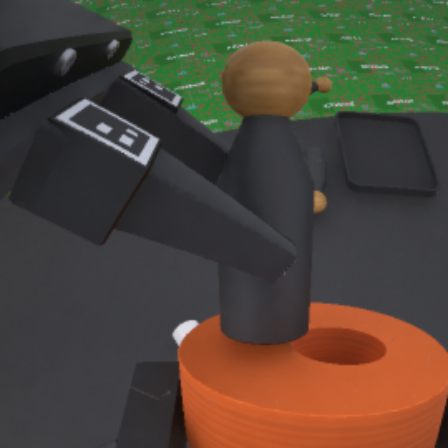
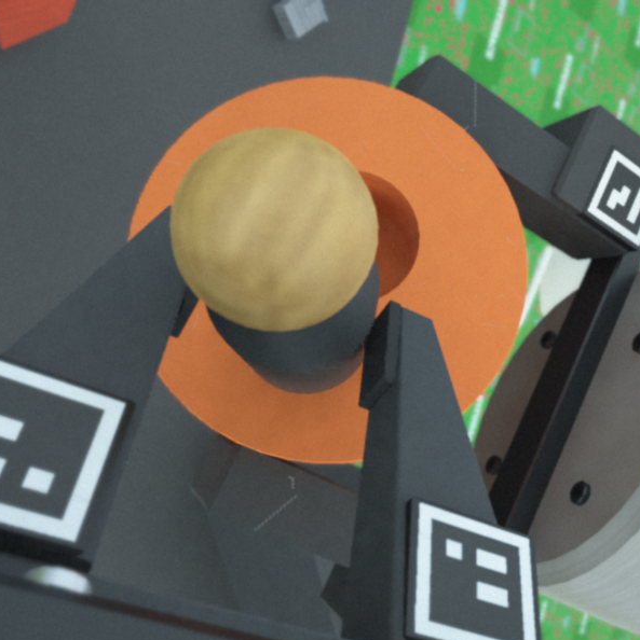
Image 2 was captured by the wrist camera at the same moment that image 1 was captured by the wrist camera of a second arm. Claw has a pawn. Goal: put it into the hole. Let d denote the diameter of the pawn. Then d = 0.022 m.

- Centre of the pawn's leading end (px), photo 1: (264, 328)
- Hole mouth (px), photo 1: (339, 344)
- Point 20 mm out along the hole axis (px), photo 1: (344, 268)
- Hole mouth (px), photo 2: (350, 236)
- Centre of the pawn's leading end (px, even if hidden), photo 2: (306, 329)
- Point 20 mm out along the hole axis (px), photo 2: (351, 200)
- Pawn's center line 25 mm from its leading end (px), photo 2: (297, 300)
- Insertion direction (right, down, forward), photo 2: [-0.13, 0.16, 0.98]
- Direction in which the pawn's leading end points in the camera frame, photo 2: [-0.13, 0.16, 0.98]
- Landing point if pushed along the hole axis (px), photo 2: (307, 333)
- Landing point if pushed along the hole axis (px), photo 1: (264, 344)
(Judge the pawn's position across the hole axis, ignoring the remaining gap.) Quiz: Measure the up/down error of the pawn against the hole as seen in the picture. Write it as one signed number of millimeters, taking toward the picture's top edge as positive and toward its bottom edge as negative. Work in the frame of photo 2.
-17.9 mm
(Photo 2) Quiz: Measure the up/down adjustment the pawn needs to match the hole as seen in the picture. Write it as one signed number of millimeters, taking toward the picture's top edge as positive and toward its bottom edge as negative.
+17.9 mm
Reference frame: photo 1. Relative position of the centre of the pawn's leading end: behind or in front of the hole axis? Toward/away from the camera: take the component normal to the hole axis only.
In front
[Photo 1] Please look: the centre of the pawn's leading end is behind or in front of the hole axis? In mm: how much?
2.7 mm in front
